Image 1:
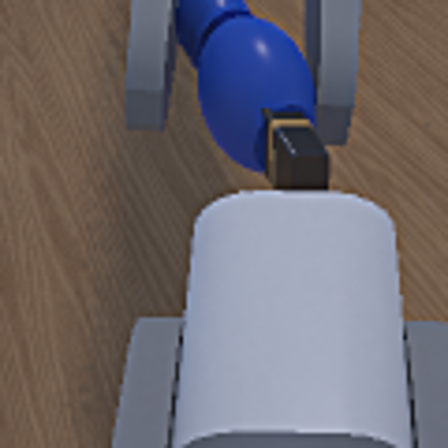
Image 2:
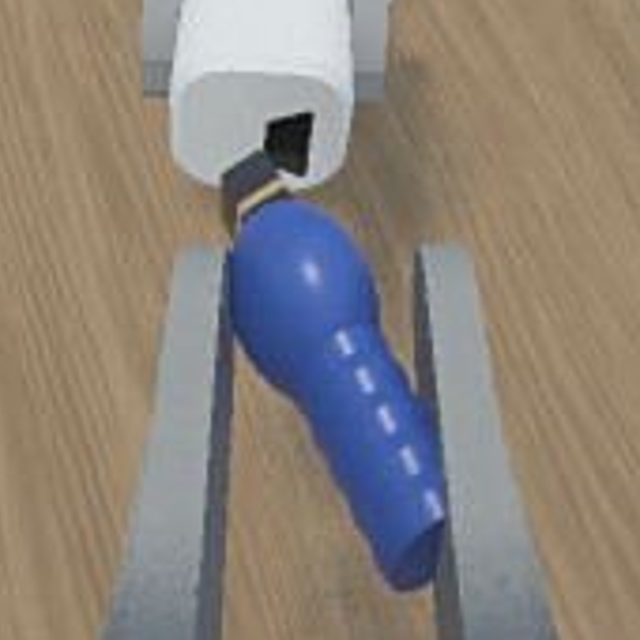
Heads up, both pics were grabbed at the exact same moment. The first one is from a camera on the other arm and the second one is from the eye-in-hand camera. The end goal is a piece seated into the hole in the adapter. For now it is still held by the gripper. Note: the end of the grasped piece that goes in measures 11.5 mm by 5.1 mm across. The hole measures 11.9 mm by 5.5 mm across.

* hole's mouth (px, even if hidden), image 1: (263, 264)
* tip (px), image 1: (310, 182)
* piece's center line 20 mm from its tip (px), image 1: (241, 71)
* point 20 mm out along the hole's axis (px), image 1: (268, 133)
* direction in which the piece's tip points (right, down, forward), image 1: [0.41, 0.61, -0.68]
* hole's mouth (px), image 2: (287, 144)
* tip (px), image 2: (240, 187)
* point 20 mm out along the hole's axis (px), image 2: (285, 295)
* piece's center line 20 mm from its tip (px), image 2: (323, 341)
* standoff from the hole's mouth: 9 mm
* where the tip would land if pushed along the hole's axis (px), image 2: (244, 124)
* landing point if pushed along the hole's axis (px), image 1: (311, 246)
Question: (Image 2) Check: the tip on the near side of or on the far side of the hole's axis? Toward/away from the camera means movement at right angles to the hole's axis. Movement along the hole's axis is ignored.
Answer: near side
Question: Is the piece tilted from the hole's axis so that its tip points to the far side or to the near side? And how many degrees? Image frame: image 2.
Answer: far side, 1°
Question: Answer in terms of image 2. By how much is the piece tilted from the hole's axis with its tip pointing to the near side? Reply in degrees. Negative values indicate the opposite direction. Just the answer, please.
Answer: -1
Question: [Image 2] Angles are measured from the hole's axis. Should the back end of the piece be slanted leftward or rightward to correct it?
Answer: It should be slanted leftward.
